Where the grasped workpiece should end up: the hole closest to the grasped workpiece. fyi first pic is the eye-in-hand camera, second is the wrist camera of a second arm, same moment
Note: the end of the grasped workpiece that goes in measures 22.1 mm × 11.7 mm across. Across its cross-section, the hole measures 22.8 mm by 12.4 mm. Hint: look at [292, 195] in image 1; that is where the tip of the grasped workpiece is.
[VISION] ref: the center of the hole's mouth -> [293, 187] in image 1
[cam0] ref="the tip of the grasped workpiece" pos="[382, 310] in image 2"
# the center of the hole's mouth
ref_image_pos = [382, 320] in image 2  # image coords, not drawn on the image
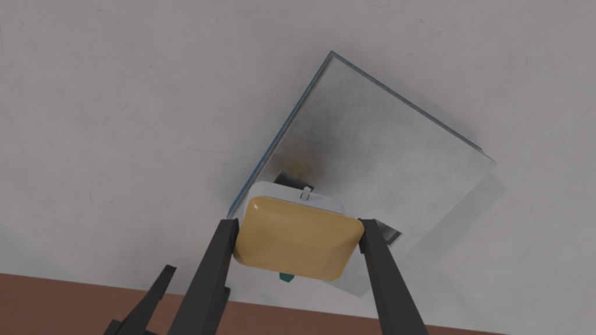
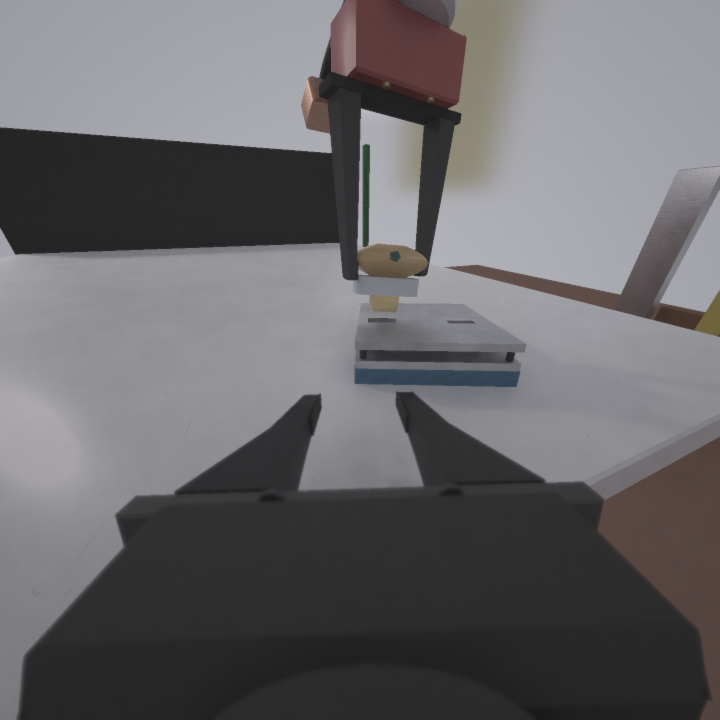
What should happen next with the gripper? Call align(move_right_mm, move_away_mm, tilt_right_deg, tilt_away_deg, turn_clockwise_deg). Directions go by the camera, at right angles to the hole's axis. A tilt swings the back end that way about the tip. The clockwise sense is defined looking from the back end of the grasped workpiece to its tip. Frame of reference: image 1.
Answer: align(0.1, -0.1, -5, 1, 13)
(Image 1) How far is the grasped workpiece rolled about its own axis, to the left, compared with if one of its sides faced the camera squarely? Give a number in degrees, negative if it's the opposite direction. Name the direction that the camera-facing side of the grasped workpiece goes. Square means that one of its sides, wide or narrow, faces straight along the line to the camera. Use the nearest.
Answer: -24.0
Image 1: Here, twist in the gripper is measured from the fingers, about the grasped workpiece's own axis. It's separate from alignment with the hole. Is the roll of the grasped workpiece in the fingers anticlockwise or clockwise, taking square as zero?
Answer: clockwise
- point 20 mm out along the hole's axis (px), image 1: [292, 207]
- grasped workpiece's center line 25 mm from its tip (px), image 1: [295, 222]
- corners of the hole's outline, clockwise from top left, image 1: [281, 171], [314, 188], [303, 203], [271, 186]
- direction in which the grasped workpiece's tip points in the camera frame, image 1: [-0.08, -0.46, 0.88]
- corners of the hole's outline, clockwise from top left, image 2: [369, 318], [395, 318], [396, 322], [369, 322]
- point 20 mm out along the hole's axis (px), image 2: [383, 296]
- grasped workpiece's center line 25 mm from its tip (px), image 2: [385, 280]
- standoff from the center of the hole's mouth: 8.1 mm
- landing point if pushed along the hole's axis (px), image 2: [382, 320]
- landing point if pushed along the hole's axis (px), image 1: [292, 188]
